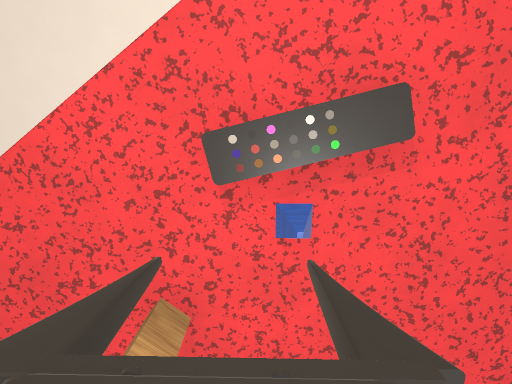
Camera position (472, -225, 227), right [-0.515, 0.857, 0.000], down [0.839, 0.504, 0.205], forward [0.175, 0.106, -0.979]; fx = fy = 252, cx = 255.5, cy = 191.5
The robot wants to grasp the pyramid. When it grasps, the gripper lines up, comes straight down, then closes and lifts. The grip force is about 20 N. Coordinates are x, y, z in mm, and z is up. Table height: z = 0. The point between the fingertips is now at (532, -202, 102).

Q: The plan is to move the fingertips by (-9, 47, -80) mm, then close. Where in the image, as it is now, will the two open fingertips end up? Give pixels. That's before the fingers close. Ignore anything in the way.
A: (249, 233) and (340, 235)

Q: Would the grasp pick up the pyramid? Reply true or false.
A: true

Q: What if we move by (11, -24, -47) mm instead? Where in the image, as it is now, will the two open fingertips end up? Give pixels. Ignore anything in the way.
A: (149, 225) and (258, 227)

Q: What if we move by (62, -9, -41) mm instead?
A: (132, 295) and (238, 297)
